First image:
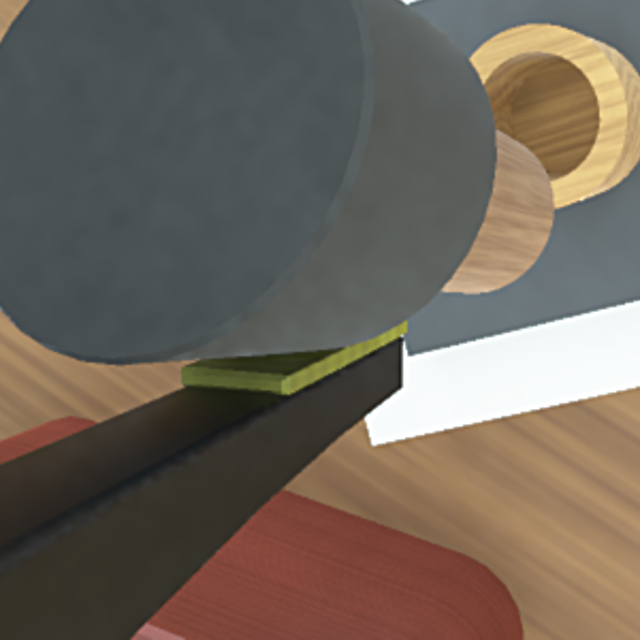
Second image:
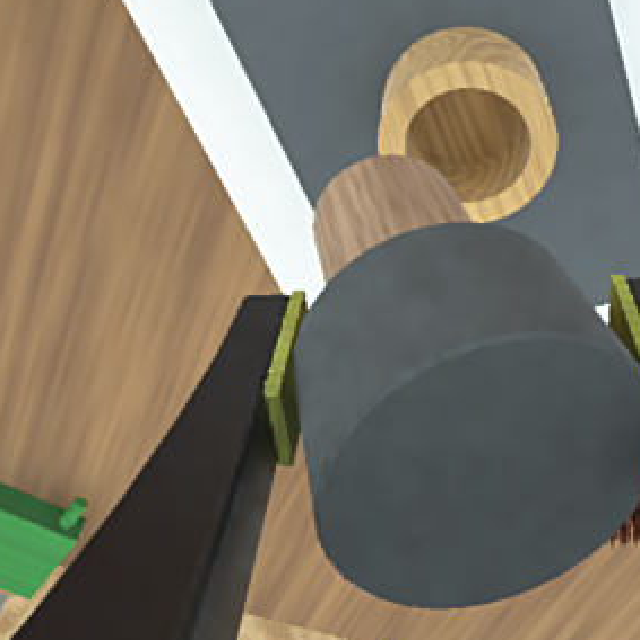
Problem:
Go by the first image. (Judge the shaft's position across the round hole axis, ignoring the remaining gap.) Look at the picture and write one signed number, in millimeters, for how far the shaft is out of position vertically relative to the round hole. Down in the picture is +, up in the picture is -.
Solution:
+13.6 mm
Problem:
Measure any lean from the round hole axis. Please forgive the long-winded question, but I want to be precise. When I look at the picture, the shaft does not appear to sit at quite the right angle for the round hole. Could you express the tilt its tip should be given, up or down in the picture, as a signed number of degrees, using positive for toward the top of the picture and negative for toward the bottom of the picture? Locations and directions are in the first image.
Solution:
+14°
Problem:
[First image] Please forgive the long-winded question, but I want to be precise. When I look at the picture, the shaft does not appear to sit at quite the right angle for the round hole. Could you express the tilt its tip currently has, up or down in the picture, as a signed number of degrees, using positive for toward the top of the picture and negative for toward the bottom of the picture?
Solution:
-14°
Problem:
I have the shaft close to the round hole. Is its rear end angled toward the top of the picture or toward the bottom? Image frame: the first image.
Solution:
Top
